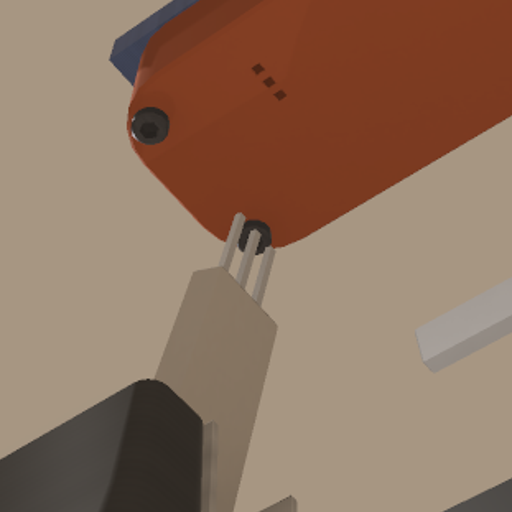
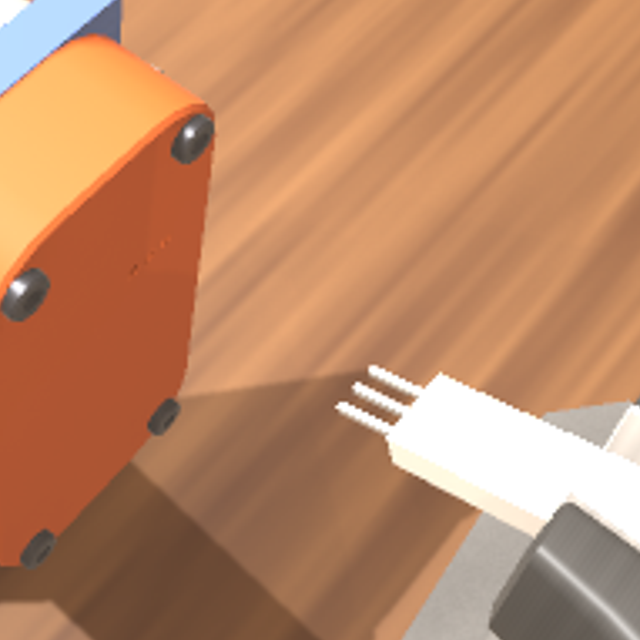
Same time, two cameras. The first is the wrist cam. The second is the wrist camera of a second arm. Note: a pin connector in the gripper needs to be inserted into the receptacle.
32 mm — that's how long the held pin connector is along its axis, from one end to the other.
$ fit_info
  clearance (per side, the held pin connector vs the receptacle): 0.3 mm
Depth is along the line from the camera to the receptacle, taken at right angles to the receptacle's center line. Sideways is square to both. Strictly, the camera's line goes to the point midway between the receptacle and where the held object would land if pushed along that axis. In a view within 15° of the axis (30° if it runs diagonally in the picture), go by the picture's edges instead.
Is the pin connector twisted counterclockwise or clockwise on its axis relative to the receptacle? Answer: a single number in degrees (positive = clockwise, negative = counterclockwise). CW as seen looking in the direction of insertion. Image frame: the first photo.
0
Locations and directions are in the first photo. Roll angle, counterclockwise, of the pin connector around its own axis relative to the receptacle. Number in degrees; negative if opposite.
0
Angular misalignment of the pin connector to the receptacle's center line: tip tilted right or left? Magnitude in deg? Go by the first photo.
right, 18 deg
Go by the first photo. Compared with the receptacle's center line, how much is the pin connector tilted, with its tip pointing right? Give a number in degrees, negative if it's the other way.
18
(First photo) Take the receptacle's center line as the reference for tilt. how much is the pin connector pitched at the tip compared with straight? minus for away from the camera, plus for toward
+12°
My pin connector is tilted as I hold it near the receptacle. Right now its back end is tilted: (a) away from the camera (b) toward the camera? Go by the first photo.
a
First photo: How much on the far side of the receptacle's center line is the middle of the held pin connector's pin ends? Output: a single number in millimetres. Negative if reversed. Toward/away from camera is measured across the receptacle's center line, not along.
0.4
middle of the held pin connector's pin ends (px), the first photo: (255, 232)
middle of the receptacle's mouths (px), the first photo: (269, 82)
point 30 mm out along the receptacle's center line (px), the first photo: (283, 273)
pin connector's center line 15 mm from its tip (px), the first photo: (205, 399)
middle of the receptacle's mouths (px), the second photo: (149, 256)
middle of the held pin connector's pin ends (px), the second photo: (355, 388)
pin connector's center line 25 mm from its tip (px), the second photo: (605, 511)
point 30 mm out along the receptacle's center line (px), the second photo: (391, 441)
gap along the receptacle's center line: 24.7 mm
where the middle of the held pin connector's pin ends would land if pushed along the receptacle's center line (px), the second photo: (157, 238)
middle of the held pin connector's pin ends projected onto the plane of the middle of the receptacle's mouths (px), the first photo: (251, 86)
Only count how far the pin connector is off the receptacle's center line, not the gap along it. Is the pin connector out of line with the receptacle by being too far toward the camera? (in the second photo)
Yes
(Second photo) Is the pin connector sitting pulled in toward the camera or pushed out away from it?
Pulled in toward the camera, 1.5 mm.
